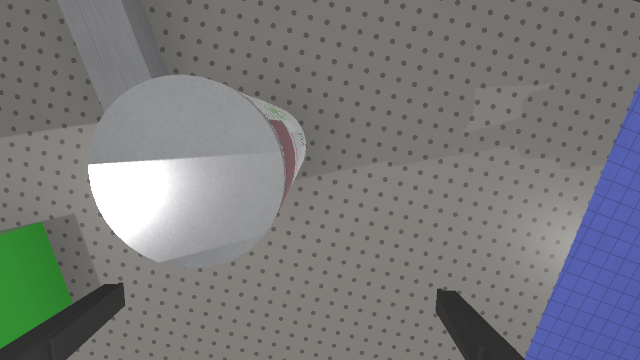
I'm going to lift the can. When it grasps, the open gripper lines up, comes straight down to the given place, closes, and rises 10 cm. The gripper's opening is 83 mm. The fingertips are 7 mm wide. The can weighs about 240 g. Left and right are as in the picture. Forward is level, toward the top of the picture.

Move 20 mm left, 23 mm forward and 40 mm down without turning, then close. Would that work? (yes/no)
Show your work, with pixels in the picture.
Open fingertips: [127, 182] and [348, 186]
Their height above the table: 100 mm
Way in: clear.
The fingers overlap it by 34 mm from their tips.
Width at the pads: 51 mm
Once gripped, the pads press on it about 15° from head-on.
Weight: about 240 g
Center of mass: [243, 154], 9 mm horizontally from the middle of where it's gripped
The pads can hold that.
Answer: yes
